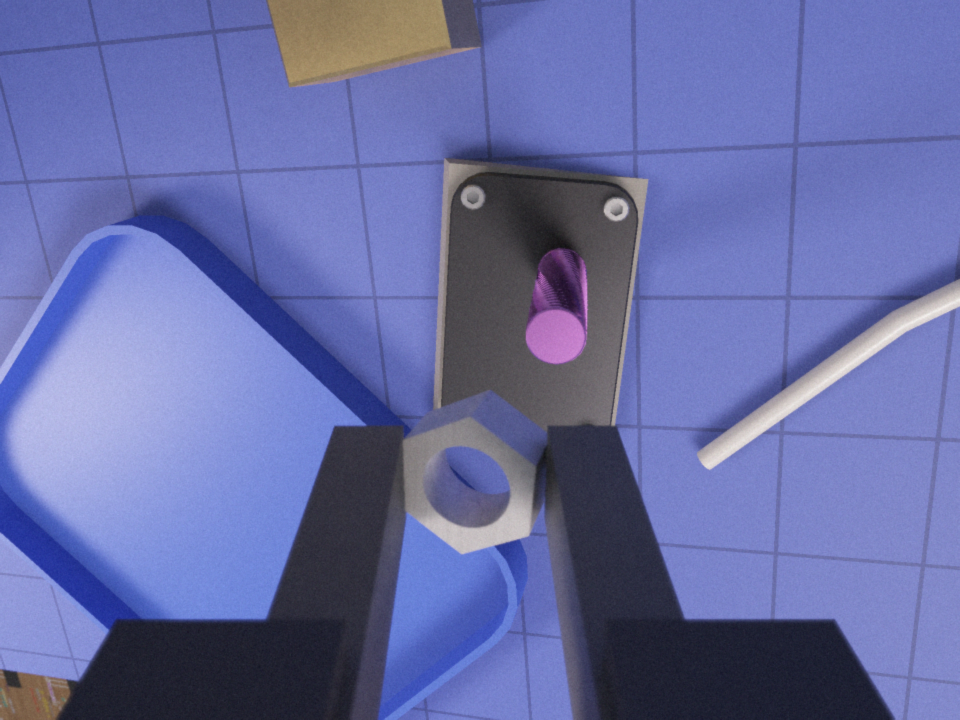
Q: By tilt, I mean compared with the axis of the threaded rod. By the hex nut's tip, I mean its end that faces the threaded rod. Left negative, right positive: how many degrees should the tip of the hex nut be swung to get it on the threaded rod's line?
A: -10°

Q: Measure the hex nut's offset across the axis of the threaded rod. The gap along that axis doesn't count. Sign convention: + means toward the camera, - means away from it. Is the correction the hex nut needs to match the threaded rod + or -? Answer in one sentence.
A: The correction is +.

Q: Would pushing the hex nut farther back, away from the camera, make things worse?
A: Yes

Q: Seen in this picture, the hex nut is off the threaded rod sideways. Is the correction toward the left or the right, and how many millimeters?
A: Toward the right, 8 mm

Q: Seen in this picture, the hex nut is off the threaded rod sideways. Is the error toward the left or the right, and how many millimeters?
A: Toward the left, 8 mm
